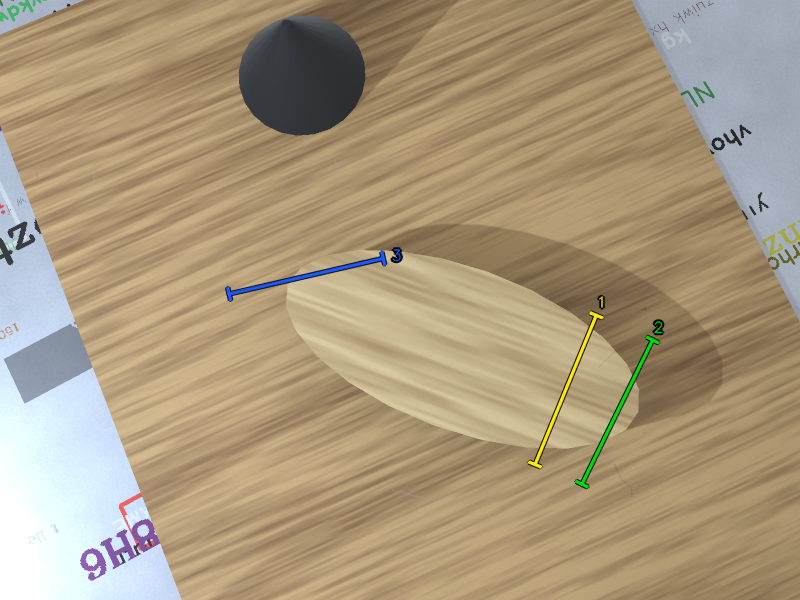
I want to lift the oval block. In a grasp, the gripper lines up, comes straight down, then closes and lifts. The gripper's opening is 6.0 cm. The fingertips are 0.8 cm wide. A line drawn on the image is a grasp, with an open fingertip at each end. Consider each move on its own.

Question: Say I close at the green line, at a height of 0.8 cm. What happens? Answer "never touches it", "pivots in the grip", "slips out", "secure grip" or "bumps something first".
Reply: slips out

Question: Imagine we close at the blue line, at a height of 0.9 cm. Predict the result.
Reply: A finger hits the oval block on the way in.

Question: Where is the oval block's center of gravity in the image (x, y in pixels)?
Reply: [458, 349]
